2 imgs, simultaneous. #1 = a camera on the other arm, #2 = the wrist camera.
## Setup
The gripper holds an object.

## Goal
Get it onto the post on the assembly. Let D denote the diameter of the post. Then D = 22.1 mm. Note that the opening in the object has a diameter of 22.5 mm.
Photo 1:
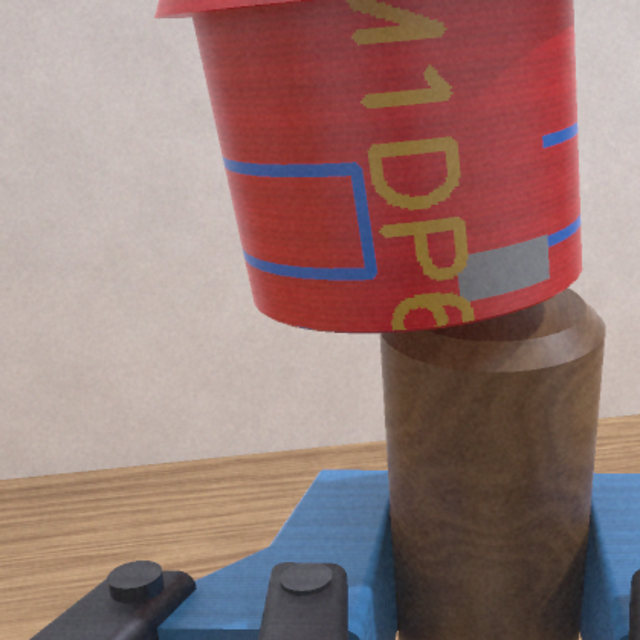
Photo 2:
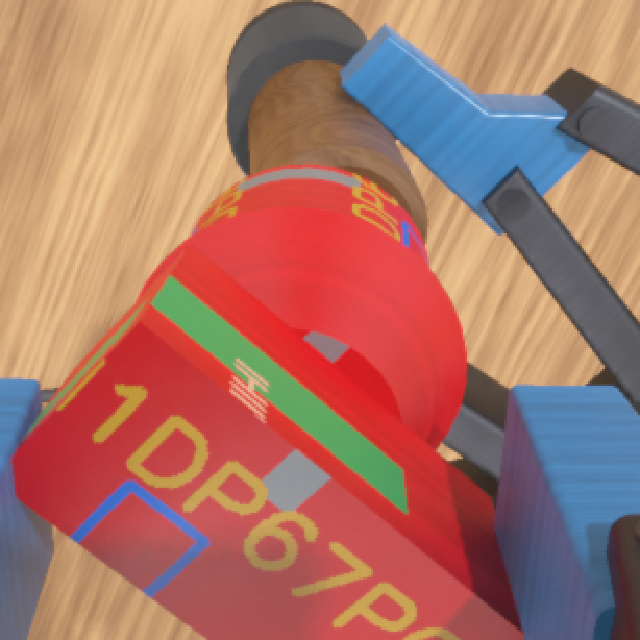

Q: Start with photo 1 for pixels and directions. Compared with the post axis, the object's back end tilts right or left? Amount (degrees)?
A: left, 5.2°
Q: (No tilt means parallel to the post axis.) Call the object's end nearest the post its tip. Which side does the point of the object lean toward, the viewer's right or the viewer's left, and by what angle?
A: The viewer's right, 5.2°
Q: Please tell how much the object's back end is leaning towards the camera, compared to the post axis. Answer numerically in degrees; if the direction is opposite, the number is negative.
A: -3.7
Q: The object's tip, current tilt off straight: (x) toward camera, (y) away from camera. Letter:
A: x
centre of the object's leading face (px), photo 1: (419, 278)
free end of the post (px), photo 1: (492, 304)
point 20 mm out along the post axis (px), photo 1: (495, 81)
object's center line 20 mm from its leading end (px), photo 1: (391, 47)
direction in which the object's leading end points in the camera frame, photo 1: [0.08, 0.88, 0.46]
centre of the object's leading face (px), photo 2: (305, 283)
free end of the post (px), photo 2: (342, 236)
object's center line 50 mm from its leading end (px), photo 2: (275, 508)
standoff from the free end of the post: 2.5 mm
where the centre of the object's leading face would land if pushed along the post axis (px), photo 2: (304, 276)
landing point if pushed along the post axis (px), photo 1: (420, 303)
